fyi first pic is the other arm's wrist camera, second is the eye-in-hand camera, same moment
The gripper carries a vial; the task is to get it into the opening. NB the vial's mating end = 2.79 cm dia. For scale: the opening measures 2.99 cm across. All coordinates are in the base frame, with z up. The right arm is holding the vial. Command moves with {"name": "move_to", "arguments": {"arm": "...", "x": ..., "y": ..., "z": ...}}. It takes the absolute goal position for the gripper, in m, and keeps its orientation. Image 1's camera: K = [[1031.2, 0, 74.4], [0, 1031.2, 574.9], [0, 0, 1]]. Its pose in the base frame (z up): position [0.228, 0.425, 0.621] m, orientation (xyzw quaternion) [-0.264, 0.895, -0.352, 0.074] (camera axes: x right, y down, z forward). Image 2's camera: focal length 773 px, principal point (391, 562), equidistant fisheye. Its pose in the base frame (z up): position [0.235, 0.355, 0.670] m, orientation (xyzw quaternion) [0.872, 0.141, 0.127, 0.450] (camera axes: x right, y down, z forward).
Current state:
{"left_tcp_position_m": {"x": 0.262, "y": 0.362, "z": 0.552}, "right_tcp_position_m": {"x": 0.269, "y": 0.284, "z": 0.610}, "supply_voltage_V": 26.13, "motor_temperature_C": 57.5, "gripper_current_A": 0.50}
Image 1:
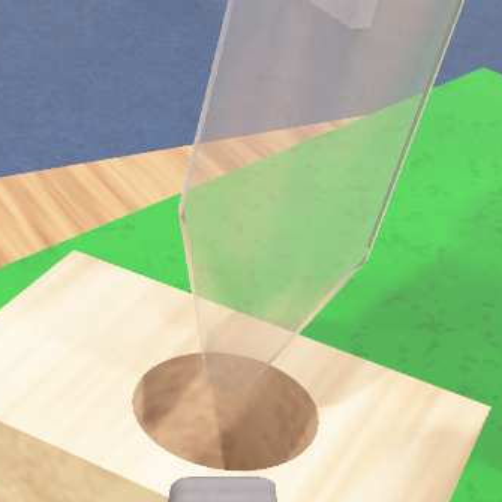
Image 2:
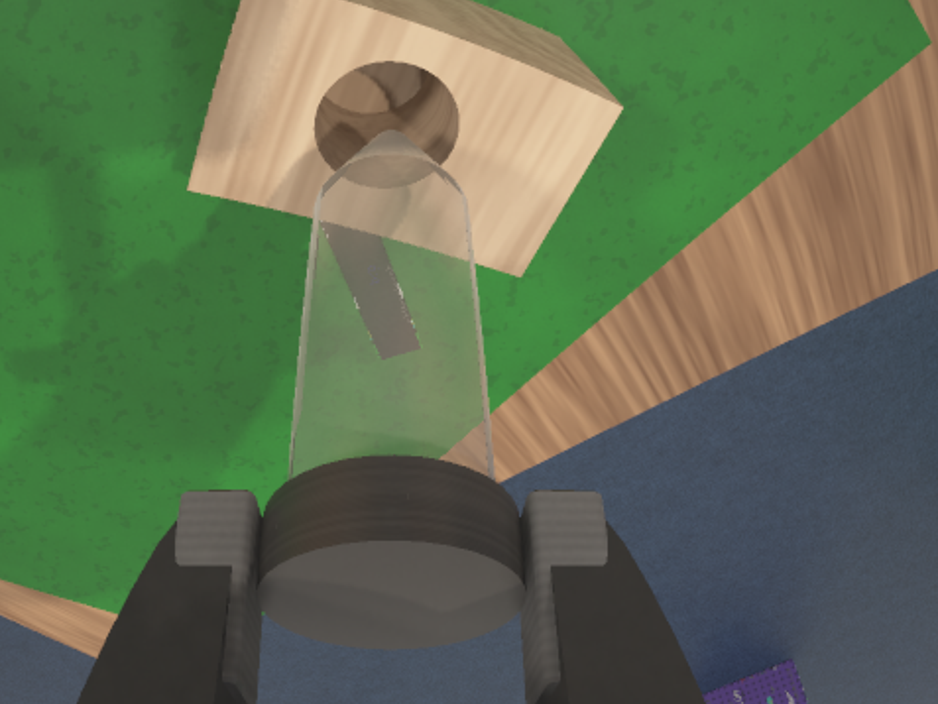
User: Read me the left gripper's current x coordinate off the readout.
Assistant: 0.262

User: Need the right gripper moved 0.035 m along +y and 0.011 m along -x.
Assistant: {"name": "move_to", "arguments": {"arm": "right", "x": 0.258, "y": 0.319, "z": 0.610}}

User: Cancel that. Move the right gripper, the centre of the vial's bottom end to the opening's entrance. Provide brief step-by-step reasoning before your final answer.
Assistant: Now at {"x": 0.269, "y": 0.284, "z": 0.610}
Move by {"x": -0.001, "y": 0.002, "z": -0.004}
x: 0.269 - 0.001 = 0.268
y: 0.284 + 0.002 = 0.286
z: 0.610 - 0.004 = 0.606
So: {"name": "move_to", "arguments": {"arm": "right", "x": 0.268, "y": 0.286, "z": 0.606}}
